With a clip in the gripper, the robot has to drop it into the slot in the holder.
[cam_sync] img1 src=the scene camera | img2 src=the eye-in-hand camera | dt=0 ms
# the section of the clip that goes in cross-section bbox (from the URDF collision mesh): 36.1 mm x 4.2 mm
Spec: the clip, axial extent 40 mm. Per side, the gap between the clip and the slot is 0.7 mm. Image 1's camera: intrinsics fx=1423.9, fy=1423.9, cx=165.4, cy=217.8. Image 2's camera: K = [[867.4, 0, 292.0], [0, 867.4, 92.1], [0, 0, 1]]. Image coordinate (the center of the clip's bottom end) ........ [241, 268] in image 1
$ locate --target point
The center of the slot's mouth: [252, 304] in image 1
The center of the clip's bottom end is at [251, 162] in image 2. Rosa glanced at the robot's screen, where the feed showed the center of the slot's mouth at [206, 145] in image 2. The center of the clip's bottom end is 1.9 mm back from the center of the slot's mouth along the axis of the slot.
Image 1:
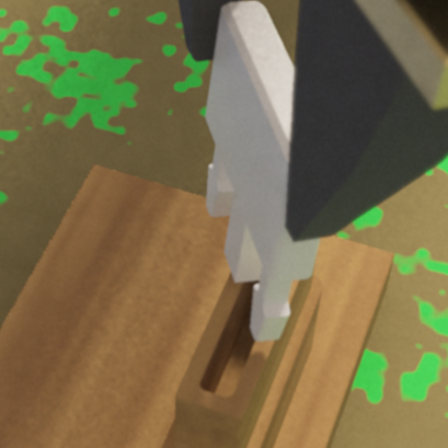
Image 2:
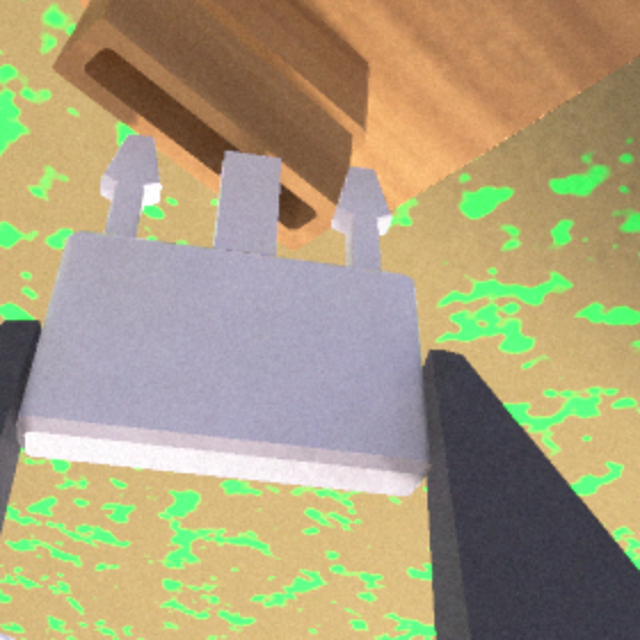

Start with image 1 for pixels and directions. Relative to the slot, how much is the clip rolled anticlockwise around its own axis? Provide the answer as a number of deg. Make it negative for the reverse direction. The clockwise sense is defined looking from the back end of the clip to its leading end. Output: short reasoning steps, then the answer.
Across its leading end, its midline runs from [229, 269] to [253, 266]
Matched to the slot, that would run from [229, 264] to [253, 271]
So it's rolled about 33° anticlockwise
Answer: 33

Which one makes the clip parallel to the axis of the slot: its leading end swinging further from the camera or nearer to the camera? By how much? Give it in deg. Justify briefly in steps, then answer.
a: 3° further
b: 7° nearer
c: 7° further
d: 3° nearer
Leading end at [241, 268]
30 mm back along its center line: [267, 126]
If it were straight, that would be at [254, 141]
The difference has a component of 17.6 px further from the camera
At about 4.77 px/mm, that's 17.6 / 4.77 = 3.7 mm
Its back end leans asin(3.7 / 30) = 7° that way, so its leading end points nearer to the camera
Answer: c

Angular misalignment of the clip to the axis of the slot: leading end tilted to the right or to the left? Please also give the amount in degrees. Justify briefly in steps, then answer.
Leading end at [241, 268]
30 mm back along its center line: [267, 126]
If it were straight, that would be at [254, 141]
The difference has a component of 11.4 px to the right
At about 6.69 px/mm, that's 11.4 / 6.69 = 1.7 mm
Its back end leans asin(1.7 / 30) = 3° that way, so its leading end points to the left
Answer: 3° left

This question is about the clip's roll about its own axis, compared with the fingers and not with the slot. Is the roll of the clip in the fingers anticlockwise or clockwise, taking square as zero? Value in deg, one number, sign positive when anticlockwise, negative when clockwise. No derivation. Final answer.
-5

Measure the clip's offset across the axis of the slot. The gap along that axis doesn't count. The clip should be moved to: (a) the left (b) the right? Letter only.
b

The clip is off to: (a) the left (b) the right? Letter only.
a

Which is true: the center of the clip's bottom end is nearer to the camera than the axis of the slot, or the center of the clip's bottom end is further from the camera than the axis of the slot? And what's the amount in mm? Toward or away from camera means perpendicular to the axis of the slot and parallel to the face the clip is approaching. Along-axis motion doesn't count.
5.8 mm further

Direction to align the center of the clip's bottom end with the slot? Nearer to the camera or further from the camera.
nearer
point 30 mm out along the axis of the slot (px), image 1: [267, 180]
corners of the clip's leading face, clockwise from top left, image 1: [205, 203], [228, 201], [280, 339], [255, 341]
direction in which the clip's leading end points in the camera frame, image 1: [-0.10, 0.73, 0.67]
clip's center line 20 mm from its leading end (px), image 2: [240, 293]
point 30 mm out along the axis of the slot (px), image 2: [152, 329]
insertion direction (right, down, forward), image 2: [0.11, -0.59, 0.80]
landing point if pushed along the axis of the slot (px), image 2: [253, 153]
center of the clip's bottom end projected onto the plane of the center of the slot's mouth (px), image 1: [240, 275]
